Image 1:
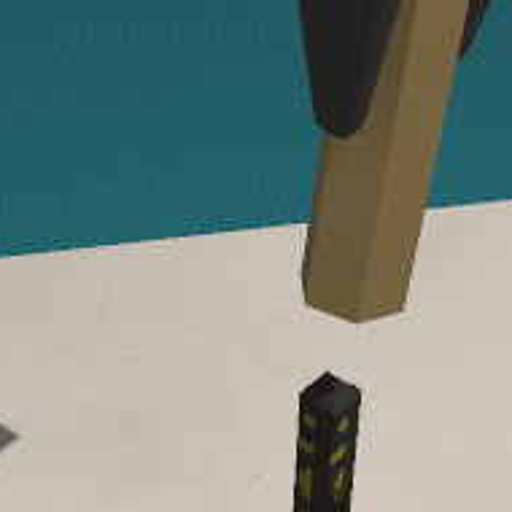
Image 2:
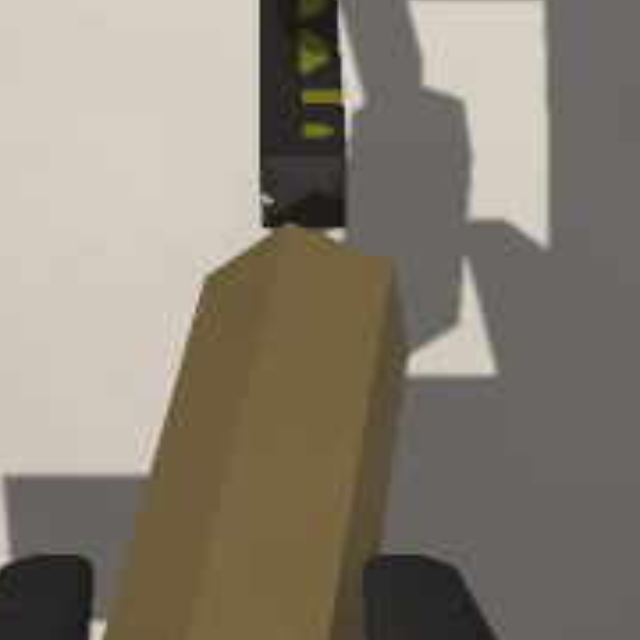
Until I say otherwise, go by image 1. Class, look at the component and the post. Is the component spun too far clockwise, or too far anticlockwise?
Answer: anticlockwise
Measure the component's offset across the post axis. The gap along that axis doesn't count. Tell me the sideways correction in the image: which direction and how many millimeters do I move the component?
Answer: Left, 1.6 mm
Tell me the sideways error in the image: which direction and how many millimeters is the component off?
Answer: Right, 1.6 mm
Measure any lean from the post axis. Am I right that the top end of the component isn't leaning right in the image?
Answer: No
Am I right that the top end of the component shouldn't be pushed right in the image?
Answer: Yes
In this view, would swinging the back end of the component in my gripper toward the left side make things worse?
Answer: No
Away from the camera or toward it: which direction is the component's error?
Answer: Toward the camera.
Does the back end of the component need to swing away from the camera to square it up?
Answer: No
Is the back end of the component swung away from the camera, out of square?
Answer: Yes
